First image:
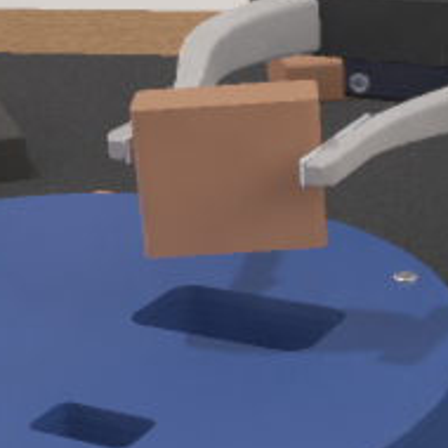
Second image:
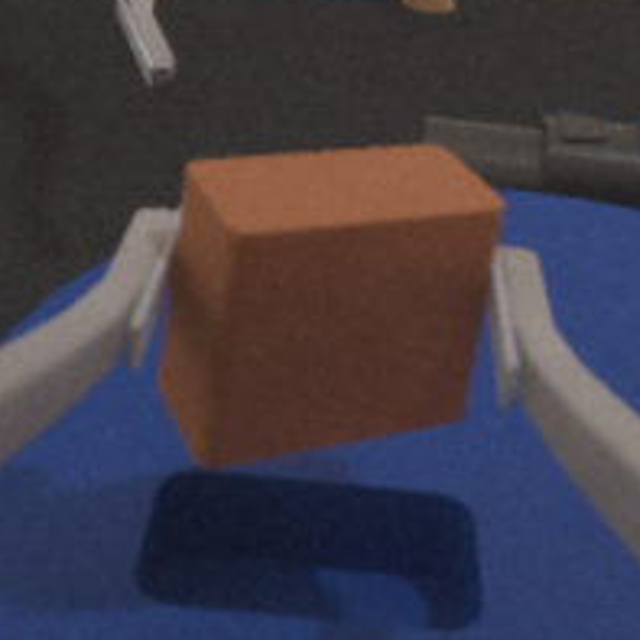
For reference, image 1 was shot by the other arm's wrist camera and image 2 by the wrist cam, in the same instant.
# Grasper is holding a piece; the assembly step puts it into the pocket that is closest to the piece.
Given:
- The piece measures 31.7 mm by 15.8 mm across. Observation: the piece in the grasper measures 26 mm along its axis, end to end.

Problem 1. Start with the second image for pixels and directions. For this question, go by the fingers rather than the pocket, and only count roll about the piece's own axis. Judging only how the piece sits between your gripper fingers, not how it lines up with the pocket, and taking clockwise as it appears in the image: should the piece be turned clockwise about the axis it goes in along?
Yes

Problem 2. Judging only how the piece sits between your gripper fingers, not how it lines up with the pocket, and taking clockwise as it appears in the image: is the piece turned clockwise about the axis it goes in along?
No

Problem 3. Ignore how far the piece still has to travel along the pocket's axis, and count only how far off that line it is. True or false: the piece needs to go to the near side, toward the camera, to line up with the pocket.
True

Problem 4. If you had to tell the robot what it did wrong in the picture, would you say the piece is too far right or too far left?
I'd say it's too far left.

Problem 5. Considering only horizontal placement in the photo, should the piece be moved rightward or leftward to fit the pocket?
It should be moved rightward.

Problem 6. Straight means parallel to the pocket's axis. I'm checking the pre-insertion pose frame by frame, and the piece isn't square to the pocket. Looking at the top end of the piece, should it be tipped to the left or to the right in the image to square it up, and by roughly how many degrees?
To the left, about 2.6°

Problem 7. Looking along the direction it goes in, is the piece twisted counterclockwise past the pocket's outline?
Yes.
